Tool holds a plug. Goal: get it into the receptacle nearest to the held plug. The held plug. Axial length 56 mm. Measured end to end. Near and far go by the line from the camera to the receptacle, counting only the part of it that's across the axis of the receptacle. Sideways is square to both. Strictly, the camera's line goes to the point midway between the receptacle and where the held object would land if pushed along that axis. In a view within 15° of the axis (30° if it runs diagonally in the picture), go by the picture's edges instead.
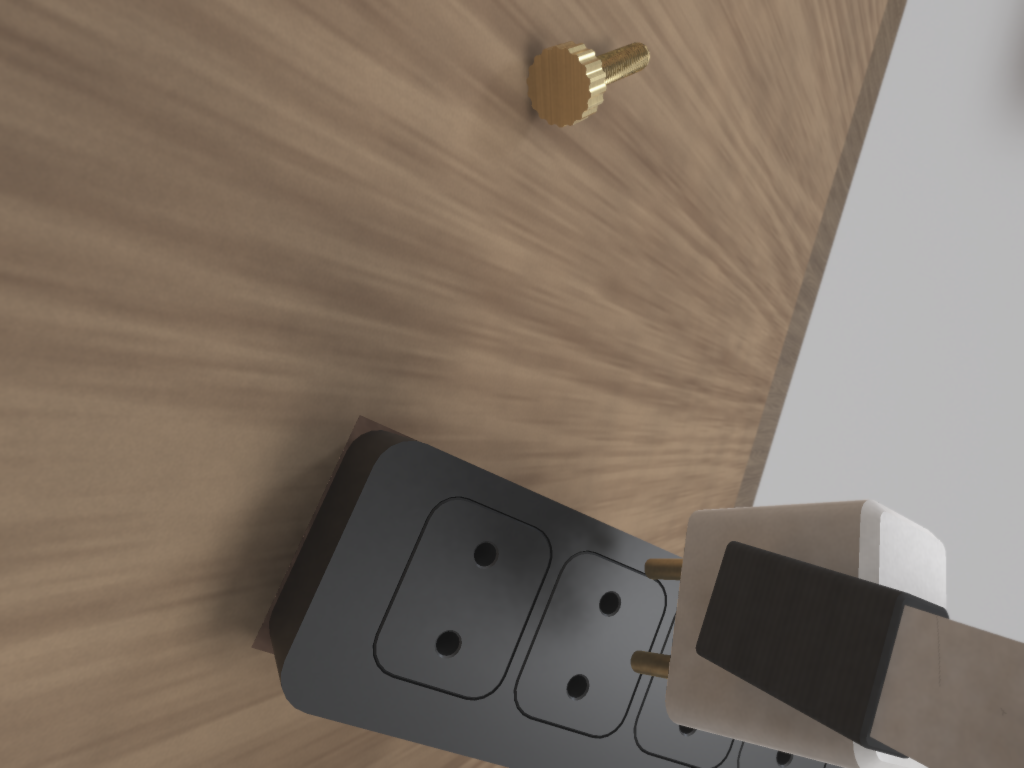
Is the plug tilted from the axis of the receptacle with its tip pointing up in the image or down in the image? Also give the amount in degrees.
16° down
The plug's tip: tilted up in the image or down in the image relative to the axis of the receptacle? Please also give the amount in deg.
16° down
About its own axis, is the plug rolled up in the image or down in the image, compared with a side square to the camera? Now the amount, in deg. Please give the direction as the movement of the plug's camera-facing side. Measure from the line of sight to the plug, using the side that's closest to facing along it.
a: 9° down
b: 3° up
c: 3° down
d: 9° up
d
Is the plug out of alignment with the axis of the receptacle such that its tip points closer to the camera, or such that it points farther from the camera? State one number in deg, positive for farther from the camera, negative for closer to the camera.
-3
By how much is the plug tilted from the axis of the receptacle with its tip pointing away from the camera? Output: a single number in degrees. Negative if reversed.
-3
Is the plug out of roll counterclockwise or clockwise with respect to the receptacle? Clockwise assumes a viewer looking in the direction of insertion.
Counterclockwise
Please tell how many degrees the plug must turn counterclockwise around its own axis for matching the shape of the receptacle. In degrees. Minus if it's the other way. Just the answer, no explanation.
-3
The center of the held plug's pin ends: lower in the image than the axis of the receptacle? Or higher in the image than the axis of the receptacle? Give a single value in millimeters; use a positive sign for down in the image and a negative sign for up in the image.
-11.1
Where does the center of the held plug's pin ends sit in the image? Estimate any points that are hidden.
(643, 613)
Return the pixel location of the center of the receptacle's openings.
(594, 645)
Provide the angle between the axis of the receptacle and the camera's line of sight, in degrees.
36
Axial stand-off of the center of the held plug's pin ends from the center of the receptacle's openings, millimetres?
9.9 mm
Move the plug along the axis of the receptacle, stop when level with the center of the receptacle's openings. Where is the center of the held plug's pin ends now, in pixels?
(618, 600)
